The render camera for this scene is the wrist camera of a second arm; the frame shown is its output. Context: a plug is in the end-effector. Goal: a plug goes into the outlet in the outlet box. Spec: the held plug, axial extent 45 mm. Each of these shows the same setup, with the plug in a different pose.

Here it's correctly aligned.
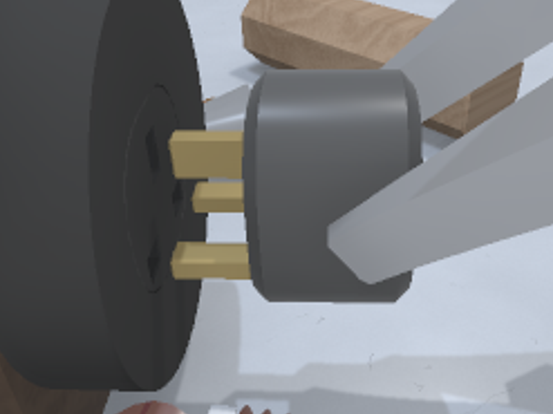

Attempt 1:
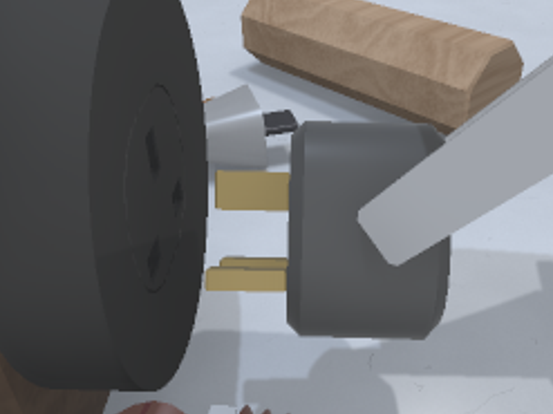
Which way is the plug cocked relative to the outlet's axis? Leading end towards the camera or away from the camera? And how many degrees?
3 deg towards
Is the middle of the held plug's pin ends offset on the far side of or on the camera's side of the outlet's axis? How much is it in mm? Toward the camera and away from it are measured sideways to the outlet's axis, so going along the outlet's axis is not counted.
6.4 mm to the far side
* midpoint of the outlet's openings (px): (159, 187)
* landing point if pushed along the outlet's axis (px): (168, 225)
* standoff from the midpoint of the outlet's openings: 10.0 mm

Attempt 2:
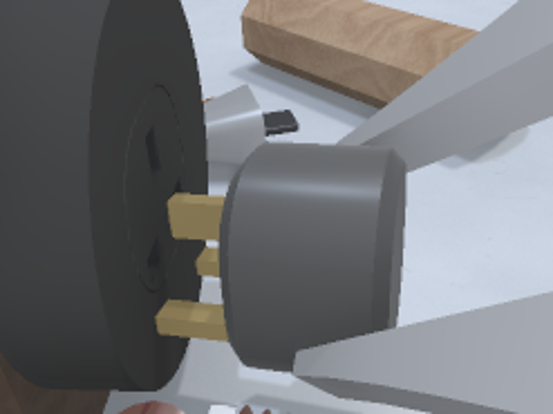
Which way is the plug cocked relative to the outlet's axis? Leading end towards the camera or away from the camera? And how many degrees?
9 deg away
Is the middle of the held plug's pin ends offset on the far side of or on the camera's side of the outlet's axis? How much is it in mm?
4.5 mm to the far side
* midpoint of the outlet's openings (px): (159, 187)
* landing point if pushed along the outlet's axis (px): (165, 247)
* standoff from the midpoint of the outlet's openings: 2.3 mm

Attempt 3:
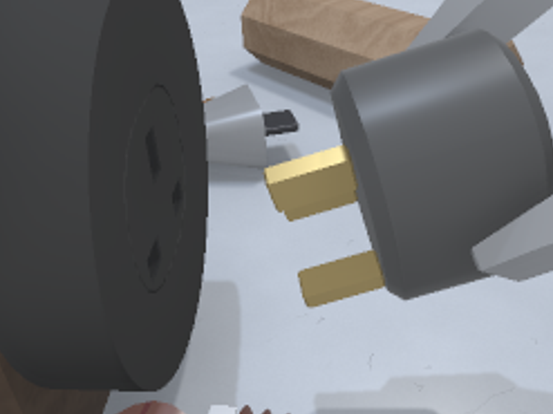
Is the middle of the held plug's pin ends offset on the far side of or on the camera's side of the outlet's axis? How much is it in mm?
4.8 mm to the camera's side
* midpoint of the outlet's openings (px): (159, 187)
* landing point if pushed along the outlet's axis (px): (153, 216)
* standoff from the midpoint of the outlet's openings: 24.5 mm

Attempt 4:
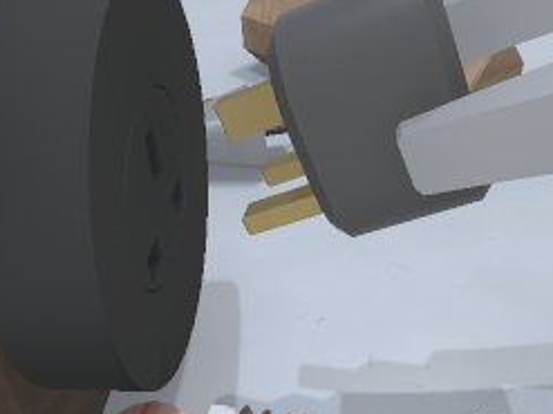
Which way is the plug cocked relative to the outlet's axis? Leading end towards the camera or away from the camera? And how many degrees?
12 deg away
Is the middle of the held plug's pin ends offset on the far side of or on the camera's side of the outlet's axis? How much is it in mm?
3.4 mm to the far side
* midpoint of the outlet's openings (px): (159, 187)
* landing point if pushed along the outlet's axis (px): (163, 155)
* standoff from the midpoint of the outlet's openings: 15.4 mm

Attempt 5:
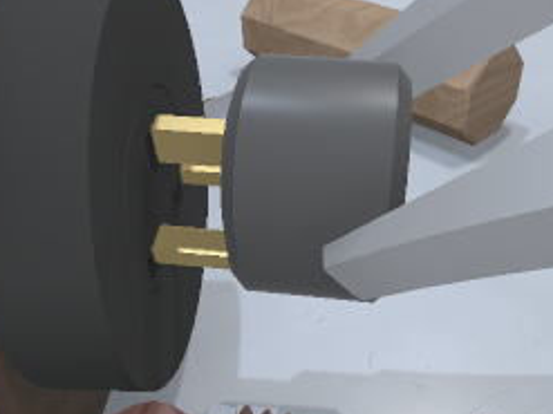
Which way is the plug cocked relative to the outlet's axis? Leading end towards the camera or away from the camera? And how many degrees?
2 deg away
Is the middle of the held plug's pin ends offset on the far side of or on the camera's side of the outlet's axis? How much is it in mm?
3.1 mm to the camera's side
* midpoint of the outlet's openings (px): (159, 187)
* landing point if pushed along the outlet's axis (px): (154, 168)
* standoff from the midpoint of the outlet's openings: 1.6 mm

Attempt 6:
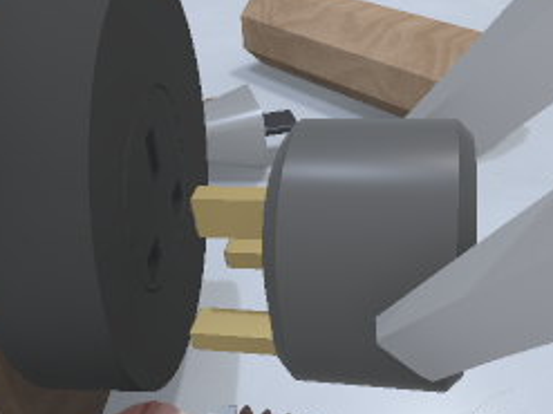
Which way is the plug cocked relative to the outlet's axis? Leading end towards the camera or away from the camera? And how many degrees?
8 deg away
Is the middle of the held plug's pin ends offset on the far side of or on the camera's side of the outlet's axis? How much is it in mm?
12.6 mm to the camera's side
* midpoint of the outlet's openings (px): (159, 187)
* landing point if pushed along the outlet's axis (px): (140, 245)
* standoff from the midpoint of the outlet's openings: 11.6 mm

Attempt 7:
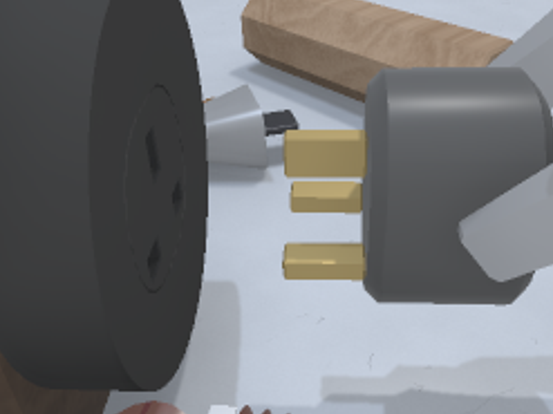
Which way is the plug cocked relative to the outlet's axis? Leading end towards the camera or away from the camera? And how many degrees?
0 deg
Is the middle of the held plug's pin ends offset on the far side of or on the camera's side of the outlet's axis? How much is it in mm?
0.1 mm to the camera's side
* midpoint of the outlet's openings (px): (159, 187)
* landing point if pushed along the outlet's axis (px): (159, 186)
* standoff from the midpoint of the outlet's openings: 25.2 mm
